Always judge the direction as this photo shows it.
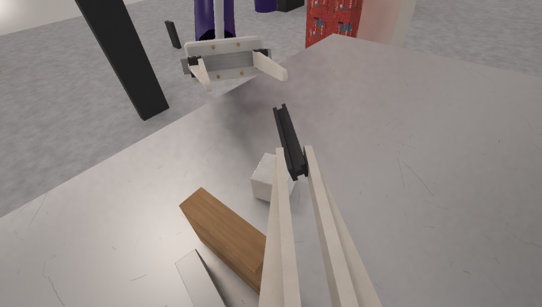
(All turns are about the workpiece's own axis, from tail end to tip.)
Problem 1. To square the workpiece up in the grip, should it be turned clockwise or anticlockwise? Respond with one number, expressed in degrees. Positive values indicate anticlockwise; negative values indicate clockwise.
-17

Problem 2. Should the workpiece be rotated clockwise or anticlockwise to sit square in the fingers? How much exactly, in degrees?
Clockwise, 17 deg
